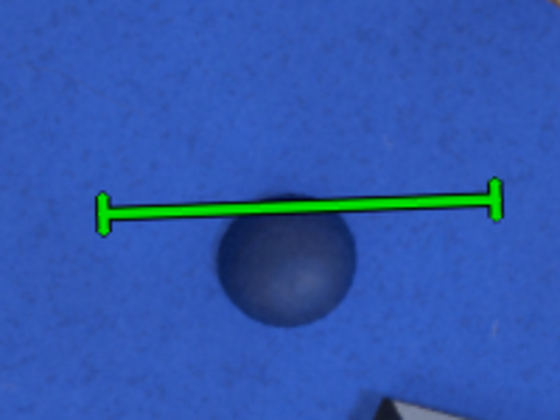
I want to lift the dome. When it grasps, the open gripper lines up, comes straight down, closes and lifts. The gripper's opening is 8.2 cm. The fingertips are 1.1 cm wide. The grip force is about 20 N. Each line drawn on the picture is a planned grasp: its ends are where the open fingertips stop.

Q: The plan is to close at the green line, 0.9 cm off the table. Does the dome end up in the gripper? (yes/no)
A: no
